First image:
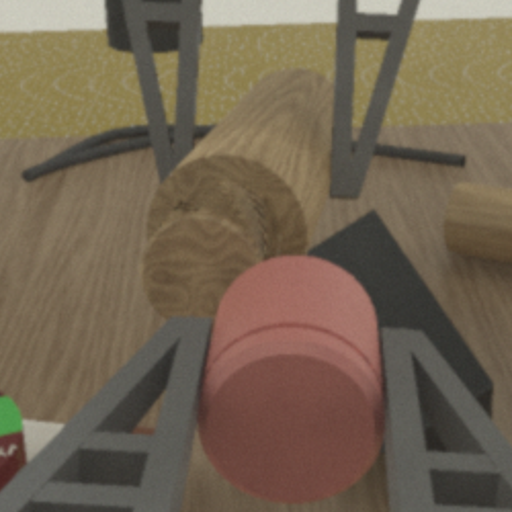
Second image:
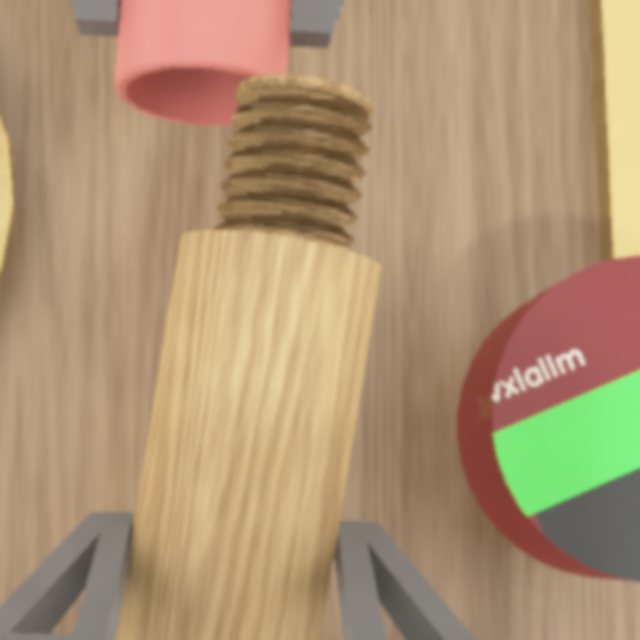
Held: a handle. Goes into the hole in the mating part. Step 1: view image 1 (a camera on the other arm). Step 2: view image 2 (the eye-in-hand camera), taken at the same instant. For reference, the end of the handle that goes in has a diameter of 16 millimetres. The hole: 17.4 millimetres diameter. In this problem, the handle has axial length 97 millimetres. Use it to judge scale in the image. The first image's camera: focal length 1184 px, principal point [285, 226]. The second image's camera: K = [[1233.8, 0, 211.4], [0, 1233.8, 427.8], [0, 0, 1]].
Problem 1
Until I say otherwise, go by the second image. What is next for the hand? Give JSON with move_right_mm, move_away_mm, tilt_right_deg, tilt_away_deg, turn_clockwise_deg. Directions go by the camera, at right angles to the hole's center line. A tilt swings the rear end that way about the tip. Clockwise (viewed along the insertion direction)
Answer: {"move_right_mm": -12.1, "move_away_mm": 5.9, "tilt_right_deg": 6, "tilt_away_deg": -5, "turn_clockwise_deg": 0}
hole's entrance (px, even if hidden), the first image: [296, 328]
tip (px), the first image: [200, 275]
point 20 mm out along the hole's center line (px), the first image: [299, 265]
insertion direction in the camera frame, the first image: [-0.03, 0.36, -0.93]
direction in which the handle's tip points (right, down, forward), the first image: [-0.13, 0.28, -0.95]
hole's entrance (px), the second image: [200, 97]
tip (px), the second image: [306, 95]
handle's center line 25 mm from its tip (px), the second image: [270, 316]
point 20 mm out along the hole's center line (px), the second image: [188, 265]
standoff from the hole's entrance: 1.3 mm
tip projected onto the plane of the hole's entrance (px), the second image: [306, 84]
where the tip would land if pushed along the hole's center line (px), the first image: [199, 280]
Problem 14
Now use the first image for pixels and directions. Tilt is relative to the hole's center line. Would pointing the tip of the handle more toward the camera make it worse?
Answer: Yes
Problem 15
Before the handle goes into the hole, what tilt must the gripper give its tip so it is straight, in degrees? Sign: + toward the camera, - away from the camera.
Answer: -4°
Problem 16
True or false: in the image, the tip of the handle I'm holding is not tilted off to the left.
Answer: False
